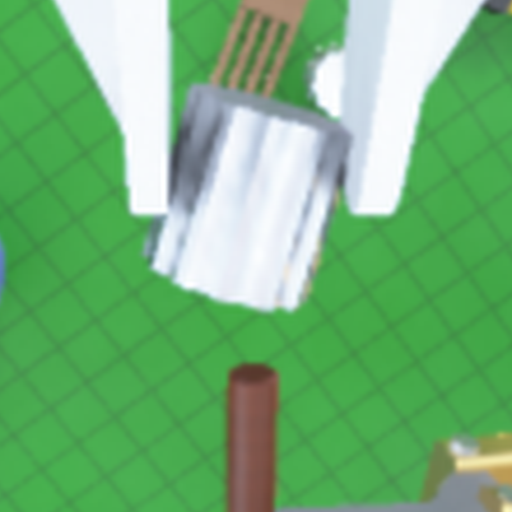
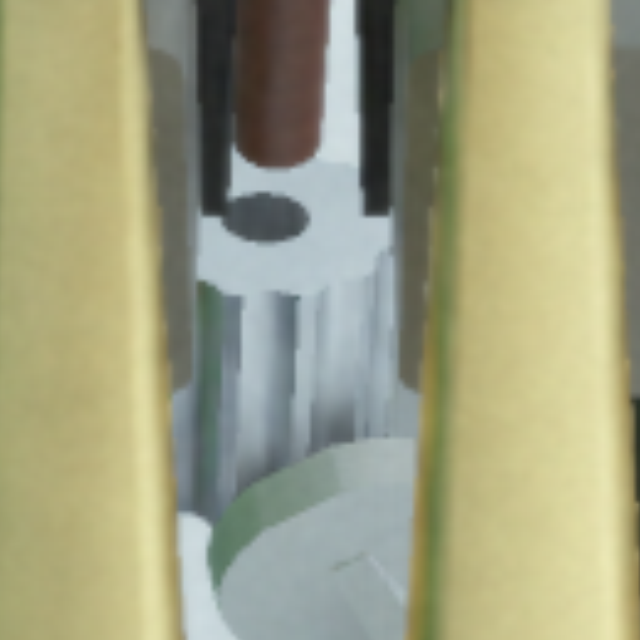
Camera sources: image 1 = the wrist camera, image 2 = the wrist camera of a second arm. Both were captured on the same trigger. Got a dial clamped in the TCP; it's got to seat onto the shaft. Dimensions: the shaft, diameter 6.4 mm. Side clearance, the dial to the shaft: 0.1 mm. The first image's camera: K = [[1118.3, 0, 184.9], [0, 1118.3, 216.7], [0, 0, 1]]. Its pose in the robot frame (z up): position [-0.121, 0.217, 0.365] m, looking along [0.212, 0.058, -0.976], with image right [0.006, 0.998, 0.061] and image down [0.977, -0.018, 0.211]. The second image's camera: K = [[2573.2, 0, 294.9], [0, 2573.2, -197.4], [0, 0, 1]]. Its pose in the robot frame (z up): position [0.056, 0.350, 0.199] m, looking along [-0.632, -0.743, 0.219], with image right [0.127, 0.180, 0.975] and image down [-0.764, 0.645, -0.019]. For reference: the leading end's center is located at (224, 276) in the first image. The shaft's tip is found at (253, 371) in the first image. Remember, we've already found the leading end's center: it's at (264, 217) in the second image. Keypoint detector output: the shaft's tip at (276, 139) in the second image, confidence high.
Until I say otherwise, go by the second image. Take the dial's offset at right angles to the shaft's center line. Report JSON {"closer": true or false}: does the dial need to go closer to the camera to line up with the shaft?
{"closer": true}
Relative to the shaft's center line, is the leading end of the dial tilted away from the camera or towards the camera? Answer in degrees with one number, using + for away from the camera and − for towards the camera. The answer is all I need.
16
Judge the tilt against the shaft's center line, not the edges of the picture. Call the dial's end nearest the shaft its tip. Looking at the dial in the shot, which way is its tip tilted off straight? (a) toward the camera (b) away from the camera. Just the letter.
b
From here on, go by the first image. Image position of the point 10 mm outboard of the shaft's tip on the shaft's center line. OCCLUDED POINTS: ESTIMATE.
(254, 295)
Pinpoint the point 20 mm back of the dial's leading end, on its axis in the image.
(273, 114)
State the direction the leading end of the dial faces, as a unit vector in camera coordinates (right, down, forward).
[-0.27, 0.94, 0.22]
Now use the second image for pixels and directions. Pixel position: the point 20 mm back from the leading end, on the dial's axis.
(254, 439)
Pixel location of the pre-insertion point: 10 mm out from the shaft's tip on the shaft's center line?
(271, 234)
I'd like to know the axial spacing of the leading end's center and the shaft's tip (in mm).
12.5 mm
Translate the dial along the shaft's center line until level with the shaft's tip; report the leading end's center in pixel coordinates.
(269, 100)
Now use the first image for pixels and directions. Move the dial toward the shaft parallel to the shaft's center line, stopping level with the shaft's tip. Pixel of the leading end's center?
(222, 373)
